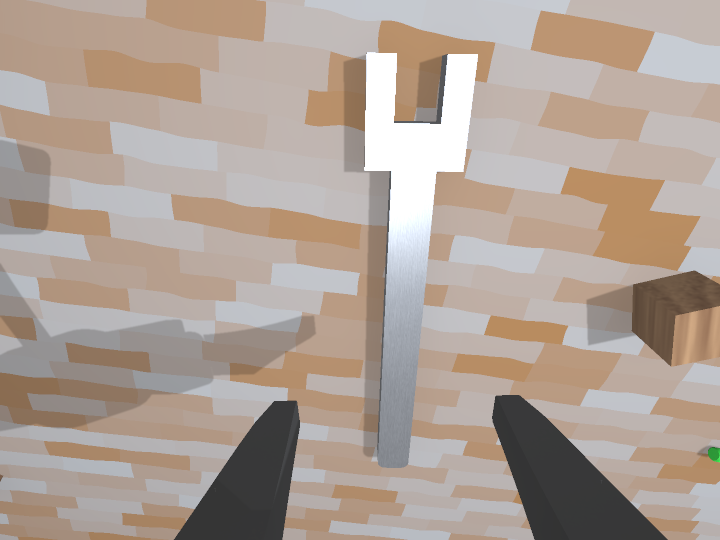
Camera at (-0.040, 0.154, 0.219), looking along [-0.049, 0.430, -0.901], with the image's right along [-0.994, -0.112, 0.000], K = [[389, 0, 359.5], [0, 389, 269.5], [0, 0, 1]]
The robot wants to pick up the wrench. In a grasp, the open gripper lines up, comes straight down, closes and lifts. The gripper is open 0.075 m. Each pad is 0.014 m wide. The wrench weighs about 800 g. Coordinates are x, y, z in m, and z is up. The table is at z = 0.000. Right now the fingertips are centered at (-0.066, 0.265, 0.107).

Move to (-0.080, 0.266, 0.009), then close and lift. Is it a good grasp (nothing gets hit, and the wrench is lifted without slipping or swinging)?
Yes
